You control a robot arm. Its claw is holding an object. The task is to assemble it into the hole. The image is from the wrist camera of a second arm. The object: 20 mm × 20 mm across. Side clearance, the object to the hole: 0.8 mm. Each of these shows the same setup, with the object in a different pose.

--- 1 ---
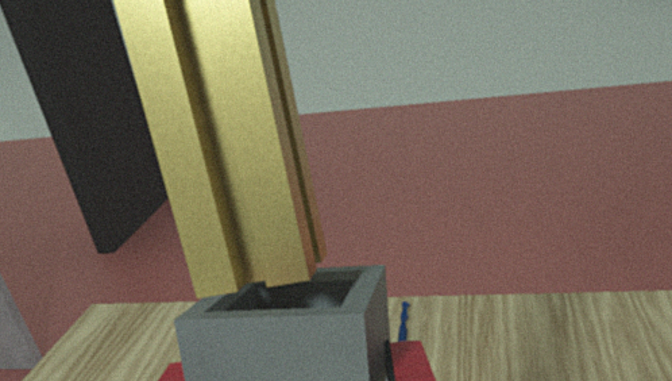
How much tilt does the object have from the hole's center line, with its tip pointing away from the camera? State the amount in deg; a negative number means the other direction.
-2
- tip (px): x=266, y=274

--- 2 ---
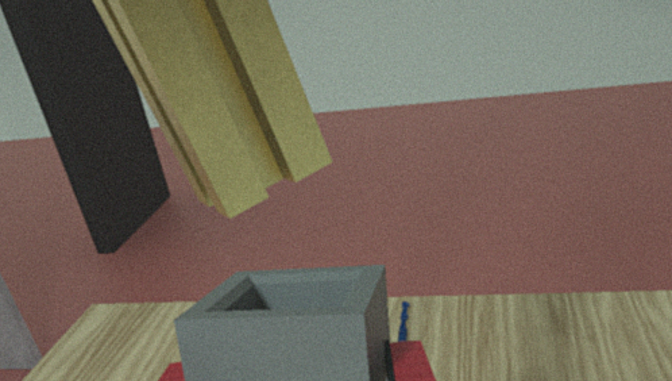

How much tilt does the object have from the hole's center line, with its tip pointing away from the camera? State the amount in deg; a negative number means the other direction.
10
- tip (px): x=262, y=182

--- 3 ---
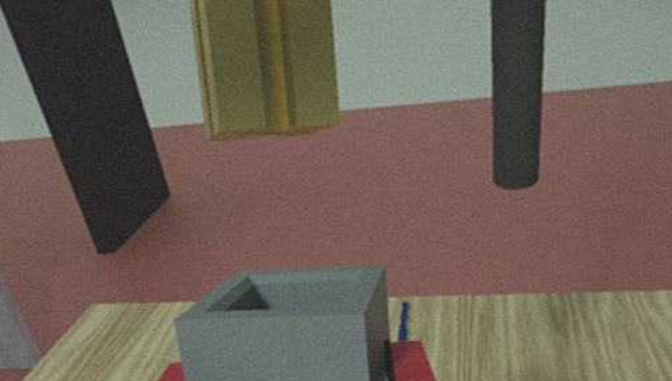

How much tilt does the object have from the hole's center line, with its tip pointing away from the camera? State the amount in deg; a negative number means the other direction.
-5
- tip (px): x=269, y=133

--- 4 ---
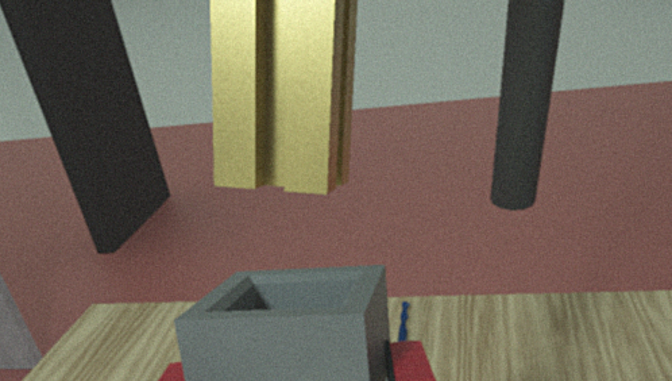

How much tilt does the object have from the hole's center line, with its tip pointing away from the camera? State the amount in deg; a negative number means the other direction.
2
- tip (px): x=286, y=183

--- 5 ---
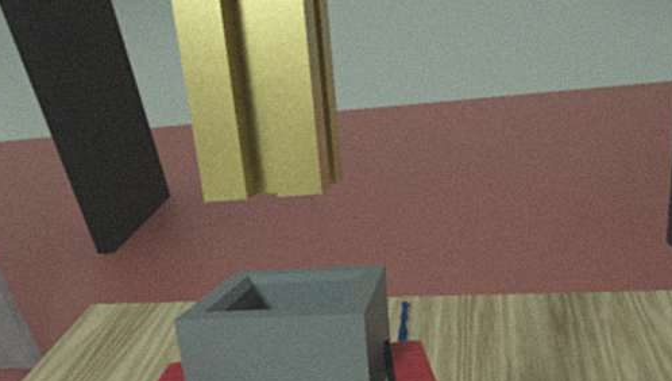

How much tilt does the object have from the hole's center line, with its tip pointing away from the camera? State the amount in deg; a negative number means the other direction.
0
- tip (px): x=278, y=189

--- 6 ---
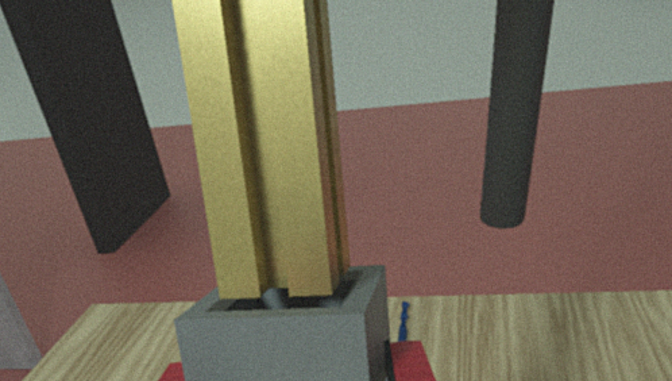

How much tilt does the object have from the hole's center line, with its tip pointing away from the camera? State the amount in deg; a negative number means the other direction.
0
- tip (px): x=289, y=281

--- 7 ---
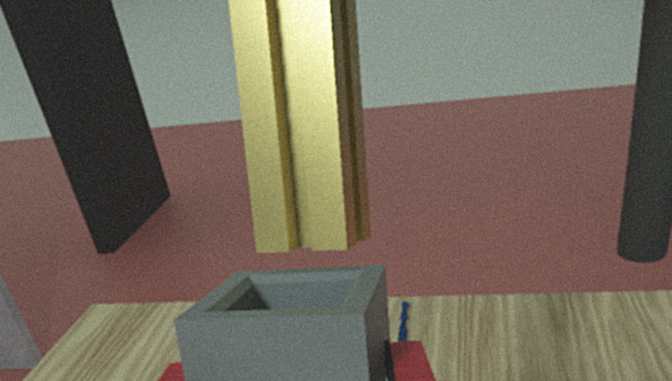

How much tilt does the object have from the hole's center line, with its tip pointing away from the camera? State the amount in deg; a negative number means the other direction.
-4
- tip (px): x=316, y=244

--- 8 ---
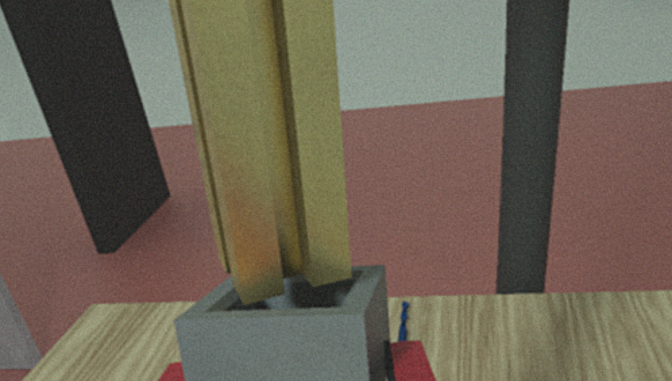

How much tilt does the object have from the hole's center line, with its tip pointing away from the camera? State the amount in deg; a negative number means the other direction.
14
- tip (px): x=282, y=267
